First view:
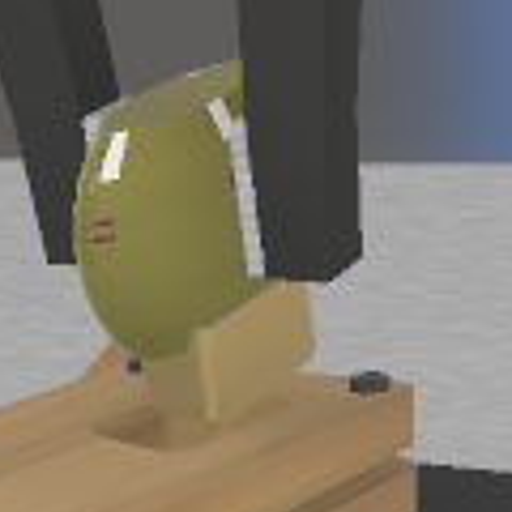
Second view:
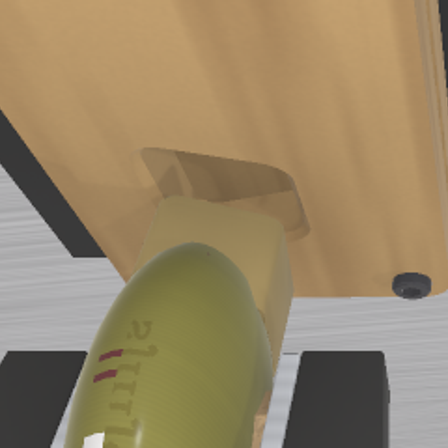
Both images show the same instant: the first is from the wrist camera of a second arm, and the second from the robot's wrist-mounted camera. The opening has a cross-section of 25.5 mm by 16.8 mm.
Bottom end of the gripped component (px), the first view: [224, 385]
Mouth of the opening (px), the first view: [182, 419]
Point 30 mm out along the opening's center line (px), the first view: [177, 183]
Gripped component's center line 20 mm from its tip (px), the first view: [203, 240]
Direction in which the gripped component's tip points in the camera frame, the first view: [0.11, 0.98, 0.16]
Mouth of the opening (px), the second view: [228, 205]
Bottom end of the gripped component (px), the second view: [233, 254]
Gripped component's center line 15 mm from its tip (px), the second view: [203, 356]
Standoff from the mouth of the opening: 3 mm
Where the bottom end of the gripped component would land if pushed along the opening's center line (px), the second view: [236, 236]
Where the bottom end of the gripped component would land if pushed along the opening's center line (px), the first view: [225, 405]
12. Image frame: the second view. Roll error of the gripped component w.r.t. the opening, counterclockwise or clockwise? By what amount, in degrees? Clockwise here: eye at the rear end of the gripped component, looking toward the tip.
2° clockwise
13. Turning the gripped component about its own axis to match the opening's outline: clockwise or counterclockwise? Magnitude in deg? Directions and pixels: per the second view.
2° counterclockwise
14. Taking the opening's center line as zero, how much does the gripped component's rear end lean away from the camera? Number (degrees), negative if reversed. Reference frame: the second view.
-11
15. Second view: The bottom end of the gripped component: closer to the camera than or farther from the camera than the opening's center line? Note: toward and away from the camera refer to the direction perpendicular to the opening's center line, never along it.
Farther
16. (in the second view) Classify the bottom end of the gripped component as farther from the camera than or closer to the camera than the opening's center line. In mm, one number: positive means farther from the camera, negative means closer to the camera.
8
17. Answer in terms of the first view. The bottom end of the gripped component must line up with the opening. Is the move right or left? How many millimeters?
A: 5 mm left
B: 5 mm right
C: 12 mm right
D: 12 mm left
A
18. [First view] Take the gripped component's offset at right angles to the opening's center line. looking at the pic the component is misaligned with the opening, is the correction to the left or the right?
to the left
